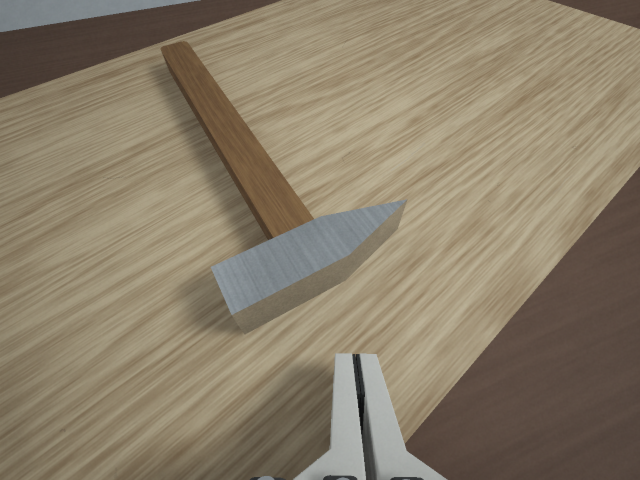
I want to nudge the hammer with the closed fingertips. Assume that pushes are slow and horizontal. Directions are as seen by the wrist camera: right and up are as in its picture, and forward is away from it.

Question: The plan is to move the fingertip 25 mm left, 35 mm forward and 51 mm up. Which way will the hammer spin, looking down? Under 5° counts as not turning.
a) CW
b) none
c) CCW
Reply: b

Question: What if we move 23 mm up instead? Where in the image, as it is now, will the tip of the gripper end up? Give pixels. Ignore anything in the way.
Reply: (354, 308)

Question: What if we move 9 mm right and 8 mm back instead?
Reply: (387, 388)
